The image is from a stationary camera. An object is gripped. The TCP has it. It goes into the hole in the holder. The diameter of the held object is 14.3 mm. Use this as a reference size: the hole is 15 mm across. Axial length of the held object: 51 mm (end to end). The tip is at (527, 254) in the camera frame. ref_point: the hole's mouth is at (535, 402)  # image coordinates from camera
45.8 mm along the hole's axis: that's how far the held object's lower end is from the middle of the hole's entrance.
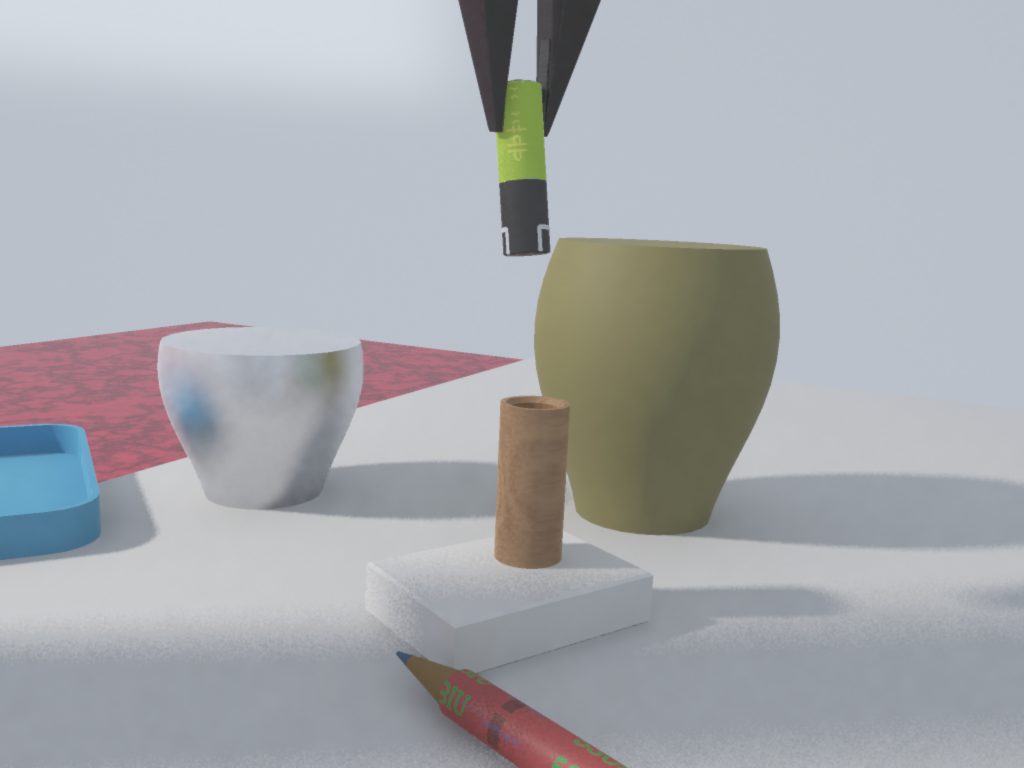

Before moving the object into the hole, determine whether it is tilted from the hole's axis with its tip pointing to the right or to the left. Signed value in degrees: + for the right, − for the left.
6

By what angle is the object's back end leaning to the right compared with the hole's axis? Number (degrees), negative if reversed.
-6

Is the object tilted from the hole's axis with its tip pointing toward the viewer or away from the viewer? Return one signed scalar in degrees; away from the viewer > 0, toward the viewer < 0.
-7

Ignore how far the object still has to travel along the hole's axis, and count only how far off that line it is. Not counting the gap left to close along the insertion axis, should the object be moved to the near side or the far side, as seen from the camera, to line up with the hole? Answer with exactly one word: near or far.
far

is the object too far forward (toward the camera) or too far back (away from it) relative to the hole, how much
too far forward, 2.5 mm
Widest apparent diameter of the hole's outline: 48 px
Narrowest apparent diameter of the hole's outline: 10 px
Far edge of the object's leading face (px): (527, 256)
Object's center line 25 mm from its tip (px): (522, 170)
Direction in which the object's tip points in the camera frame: [0.06, 1.00, 0.07]
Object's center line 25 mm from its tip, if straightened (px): (530, 169)
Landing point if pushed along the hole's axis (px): (520, 403)
